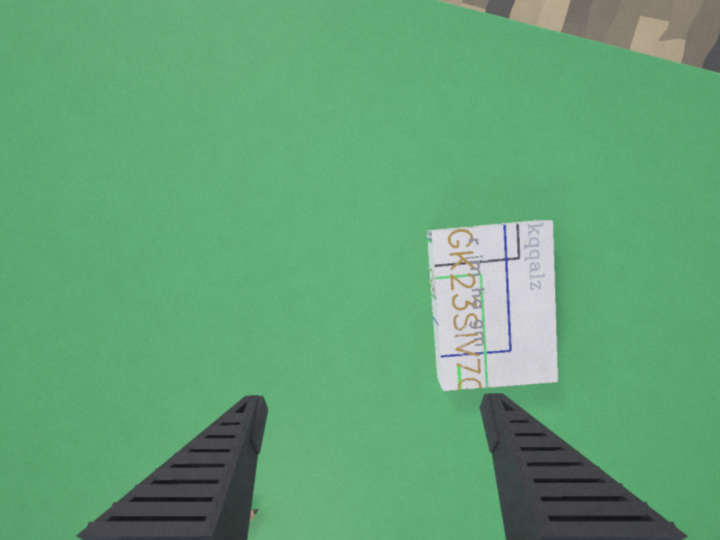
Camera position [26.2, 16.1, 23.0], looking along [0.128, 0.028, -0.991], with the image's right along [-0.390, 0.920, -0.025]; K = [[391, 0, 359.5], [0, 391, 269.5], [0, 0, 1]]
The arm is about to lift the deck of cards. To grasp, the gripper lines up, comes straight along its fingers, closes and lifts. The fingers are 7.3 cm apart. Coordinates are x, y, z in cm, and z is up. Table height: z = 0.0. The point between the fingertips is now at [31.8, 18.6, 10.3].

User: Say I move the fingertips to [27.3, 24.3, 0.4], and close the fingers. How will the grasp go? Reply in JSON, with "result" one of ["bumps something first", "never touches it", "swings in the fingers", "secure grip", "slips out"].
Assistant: {"result": "secure grip"}

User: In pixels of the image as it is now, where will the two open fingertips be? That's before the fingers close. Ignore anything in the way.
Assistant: [428, 293] and [555, 291]

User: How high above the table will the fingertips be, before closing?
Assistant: 0.4 cm
